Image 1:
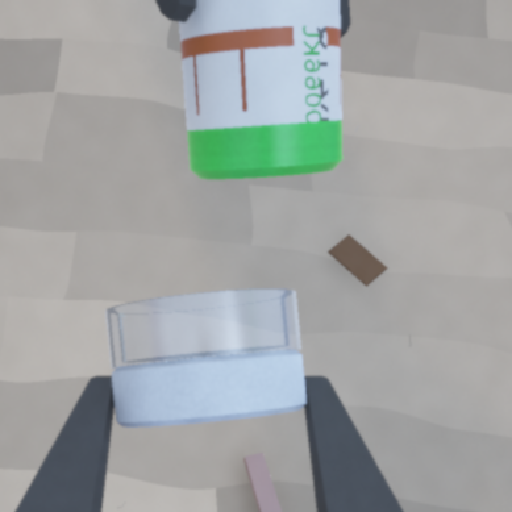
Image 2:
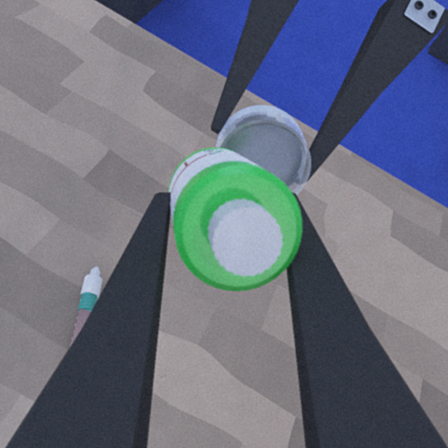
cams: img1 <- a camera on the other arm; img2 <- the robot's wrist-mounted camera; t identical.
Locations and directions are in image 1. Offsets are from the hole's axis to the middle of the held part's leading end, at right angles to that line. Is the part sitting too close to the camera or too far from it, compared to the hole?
Too far
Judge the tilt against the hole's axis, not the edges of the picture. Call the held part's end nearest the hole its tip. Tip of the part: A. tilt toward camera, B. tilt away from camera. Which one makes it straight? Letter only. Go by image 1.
A
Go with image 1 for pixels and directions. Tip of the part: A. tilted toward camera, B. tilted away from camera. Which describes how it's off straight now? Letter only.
B
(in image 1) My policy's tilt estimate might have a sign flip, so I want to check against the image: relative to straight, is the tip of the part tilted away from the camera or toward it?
The tip is tilted away from the camera.
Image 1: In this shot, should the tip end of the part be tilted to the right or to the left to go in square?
It should be tilted to the right.
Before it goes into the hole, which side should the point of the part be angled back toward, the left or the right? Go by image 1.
It should be angled back toward the right.
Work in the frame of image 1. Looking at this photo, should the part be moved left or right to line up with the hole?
It should be moved left.
